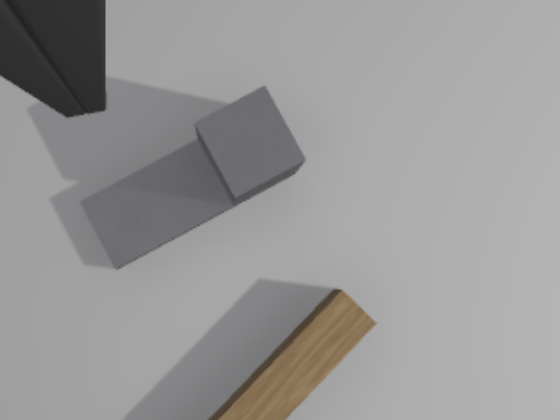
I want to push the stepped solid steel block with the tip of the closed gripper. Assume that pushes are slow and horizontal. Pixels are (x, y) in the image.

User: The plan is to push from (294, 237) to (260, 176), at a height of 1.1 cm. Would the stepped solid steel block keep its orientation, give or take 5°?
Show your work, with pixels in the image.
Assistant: In the image, it goes mostly up.
The center of mass is at (222, 166).
The push's line passes right of the center of mass.
Pushing up, right of the center of mass, turns it counterclockwise.
Answer: No
